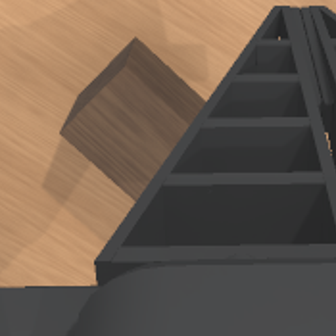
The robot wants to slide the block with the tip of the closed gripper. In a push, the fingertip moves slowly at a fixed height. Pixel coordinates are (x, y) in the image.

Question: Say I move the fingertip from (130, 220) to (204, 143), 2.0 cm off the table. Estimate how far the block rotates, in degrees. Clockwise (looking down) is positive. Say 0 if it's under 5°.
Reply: -45
